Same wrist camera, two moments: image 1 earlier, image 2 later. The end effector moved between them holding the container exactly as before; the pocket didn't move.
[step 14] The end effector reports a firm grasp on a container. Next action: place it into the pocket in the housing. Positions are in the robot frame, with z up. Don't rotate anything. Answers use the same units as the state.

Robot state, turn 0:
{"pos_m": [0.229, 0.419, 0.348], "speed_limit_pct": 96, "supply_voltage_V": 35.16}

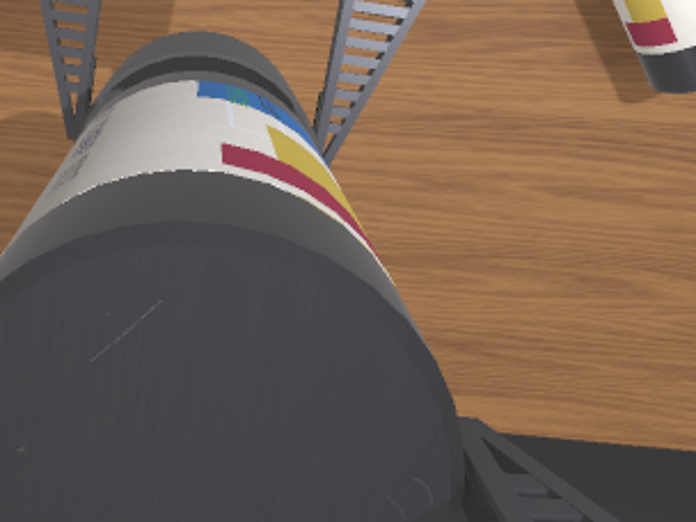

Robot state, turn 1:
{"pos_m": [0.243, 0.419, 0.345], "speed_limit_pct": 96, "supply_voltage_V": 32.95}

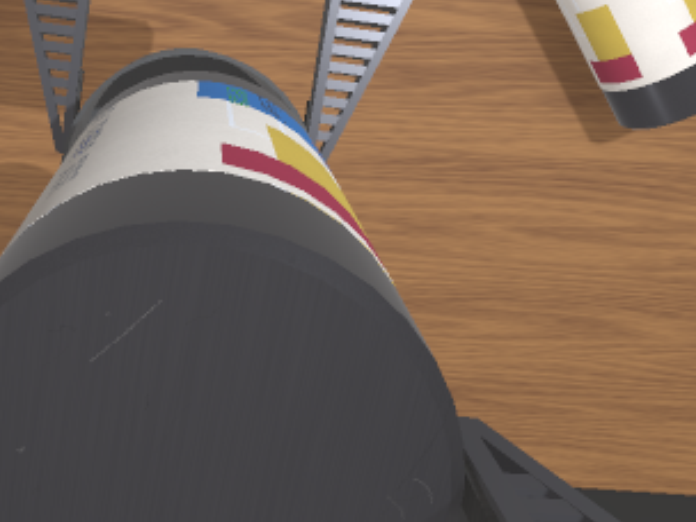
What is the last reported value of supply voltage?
32.95 V
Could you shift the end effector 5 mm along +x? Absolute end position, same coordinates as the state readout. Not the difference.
[0.248, 0.419, 0.345]
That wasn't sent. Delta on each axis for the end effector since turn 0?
[0.014, 0.000, -0.003]
